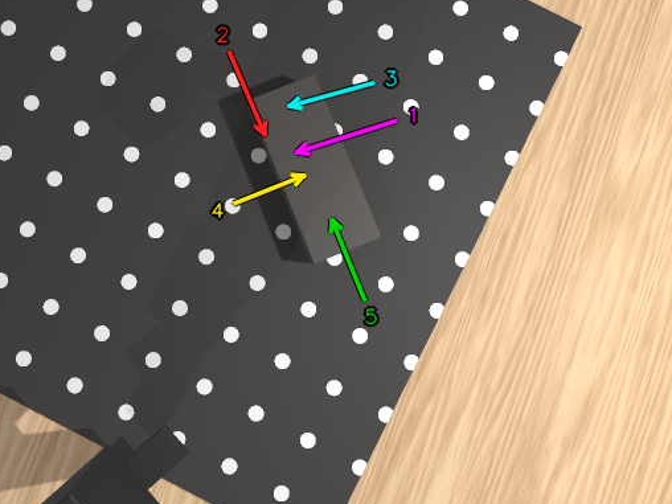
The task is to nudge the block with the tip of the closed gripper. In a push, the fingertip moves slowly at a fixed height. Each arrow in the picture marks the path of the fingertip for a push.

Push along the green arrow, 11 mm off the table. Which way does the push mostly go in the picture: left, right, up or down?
up

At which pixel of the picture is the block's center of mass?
(312, 171)

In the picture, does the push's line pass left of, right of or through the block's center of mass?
Through it

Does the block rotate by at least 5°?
No
